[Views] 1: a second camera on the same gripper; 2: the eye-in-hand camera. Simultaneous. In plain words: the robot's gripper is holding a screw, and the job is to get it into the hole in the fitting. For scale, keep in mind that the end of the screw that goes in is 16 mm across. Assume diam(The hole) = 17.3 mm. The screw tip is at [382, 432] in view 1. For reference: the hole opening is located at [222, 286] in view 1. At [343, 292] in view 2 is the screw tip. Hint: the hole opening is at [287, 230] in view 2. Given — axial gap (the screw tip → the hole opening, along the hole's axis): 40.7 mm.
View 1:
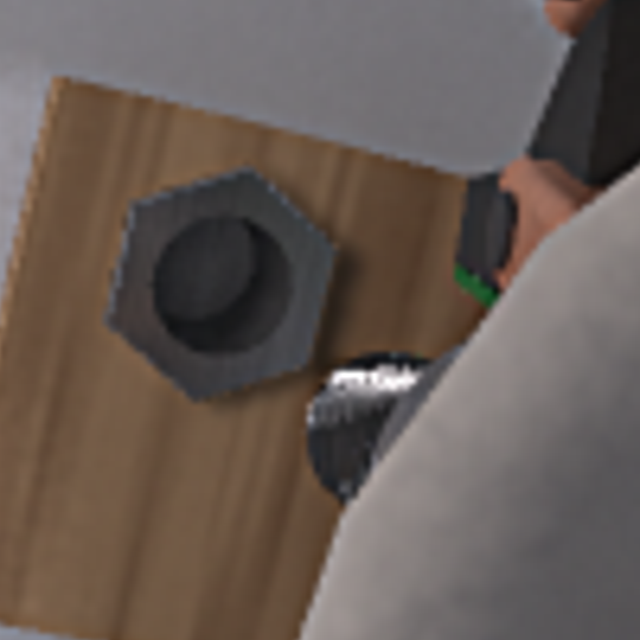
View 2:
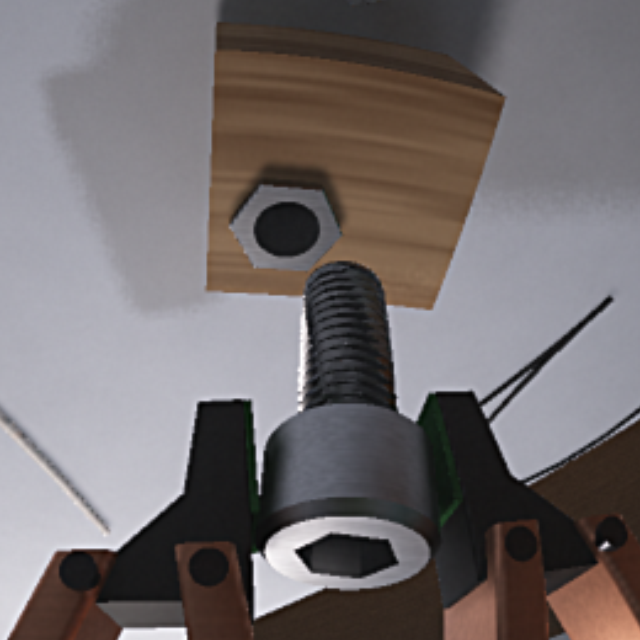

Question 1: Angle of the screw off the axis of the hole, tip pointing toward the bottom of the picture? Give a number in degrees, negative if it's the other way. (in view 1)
7
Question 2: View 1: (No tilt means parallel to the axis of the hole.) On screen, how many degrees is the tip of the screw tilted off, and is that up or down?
7°, down
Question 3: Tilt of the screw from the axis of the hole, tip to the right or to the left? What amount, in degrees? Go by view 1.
1° left
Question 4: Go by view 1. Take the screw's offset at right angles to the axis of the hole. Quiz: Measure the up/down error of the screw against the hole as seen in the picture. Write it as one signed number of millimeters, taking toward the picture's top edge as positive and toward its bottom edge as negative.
-9 mm
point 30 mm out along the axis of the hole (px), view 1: [267, 327]
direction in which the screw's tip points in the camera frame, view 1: [-0.19, -0.09, 0.98]
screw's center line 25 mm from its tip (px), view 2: [347, 386]
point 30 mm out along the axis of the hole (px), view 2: [298, 300]
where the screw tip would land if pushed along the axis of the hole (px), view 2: [316, 195]
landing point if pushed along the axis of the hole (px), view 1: [297, 353]
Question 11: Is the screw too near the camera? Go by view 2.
Yes
